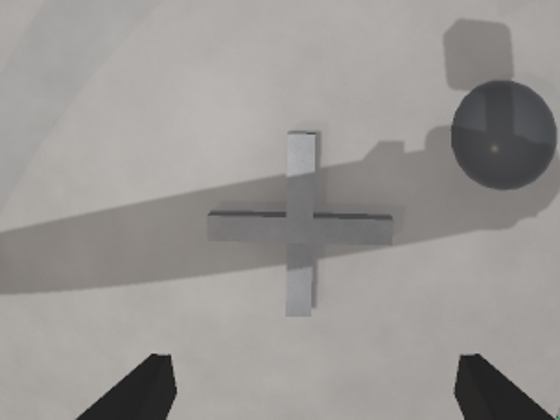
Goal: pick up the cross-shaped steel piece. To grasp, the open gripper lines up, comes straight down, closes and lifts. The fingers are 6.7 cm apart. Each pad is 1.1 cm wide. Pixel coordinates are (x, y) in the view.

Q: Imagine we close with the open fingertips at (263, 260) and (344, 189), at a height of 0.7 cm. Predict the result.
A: It's held firmly, and lifts cleanly.
